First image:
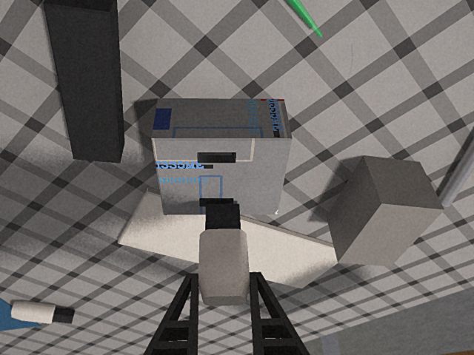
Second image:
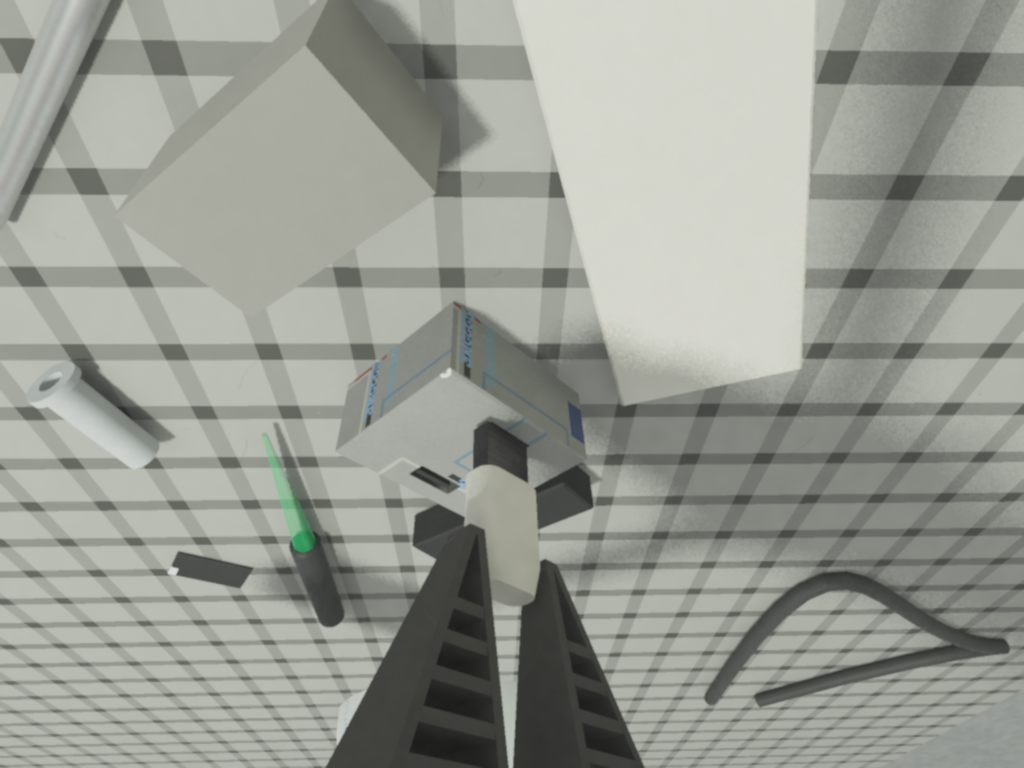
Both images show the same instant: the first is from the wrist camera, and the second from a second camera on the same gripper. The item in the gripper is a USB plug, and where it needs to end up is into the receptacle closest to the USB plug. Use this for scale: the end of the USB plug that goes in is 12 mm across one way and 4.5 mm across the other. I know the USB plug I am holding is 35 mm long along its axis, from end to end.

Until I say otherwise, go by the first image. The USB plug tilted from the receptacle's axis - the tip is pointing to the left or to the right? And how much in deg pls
0 degrees
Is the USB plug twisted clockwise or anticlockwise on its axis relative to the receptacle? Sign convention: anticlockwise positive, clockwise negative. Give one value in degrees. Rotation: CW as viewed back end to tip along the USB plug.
1
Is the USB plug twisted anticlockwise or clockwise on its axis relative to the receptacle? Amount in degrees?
anticlockwise, 1 degree
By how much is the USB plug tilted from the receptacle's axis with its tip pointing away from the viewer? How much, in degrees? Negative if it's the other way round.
0
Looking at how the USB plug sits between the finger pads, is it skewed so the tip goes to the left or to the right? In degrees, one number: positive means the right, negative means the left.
0
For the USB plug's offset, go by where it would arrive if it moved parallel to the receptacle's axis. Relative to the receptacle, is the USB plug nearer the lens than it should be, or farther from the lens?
Farther
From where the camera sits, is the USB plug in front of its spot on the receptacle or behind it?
behind
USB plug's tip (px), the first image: (222, 207)
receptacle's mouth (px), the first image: (216, 202)
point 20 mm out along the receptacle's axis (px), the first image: (216, 250)
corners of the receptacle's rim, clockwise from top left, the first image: (199, 198), (233, 198), (233, 206), (199, 206)
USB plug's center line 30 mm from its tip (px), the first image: (224, 284)
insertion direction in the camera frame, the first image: [-0.03, -0.73, 0.68]
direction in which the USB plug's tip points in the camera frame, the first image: [-0.03, -0.73, 0.68]
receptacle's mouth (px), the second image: (503, 438)
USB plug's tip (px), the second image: (500, 436)
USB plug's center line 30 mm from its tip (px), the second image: (502, 565)
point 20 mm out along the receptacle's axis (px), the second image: (505, 518)
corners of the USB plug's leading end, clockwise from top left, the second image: (472, 429), (487, 419), (527, 443), (512, 452)
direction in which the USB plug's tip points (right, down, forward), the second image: [-0.03, -0.73, 0.68]
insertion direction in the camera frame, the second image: [-0.03, -0.73, 0.68]
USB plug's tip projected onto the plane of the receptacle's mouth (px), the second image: (500, 431)
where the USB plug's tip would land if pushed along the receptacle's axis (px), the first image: (222, 204)
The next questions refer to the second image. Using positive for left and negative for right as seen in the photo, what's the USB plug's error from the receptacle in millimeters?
+0.6 mm
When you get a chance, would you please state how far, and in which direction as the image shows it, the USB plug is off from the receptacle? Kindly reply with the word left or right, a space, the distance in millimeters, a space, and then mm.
left 0.6 mm
